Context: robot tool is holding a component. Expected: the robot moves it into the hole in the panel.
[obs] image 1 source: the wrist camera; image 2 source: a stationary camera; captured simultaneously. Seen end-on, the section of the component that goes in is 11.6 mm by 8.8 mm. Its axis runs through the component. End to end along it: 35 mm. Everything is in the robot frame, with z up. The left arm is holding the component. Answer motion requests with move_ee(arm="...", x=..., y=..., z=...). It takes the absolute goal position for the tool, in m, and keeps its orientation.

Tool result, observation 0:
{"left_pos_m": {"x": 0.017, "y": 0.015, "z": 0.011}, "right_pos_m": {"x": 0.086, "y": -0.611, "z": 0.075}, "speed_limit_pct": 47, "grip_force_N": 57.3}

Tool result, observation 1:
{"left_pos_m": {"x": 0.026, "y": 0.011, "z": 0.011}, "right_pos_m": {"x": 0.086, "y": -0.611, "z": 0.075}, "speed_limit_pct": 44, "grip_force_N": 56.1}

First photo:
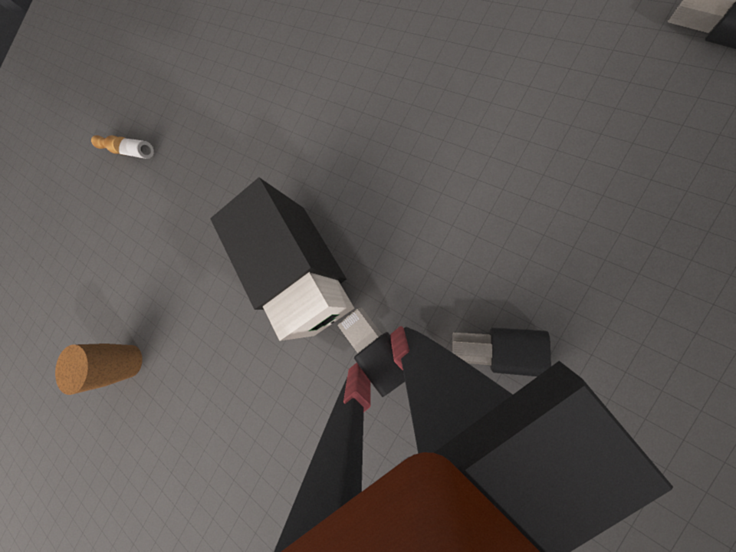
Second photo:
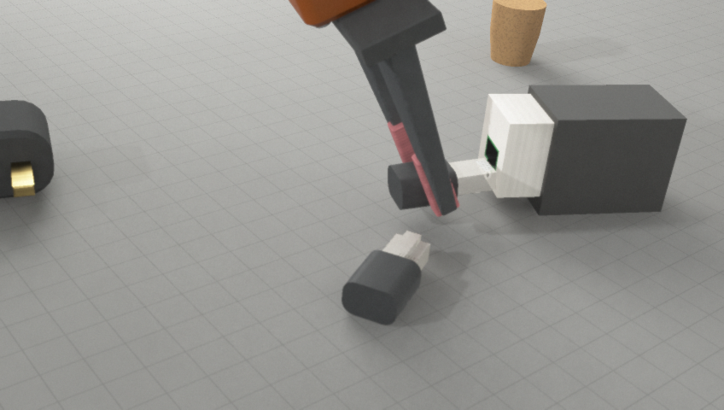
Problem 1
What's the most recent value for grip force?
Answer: 56.1 N
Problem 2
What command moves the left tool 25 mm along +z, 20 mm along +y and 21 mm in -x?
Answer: move_ee(arm="left", x=0.005, y=0.031, z=0.036)
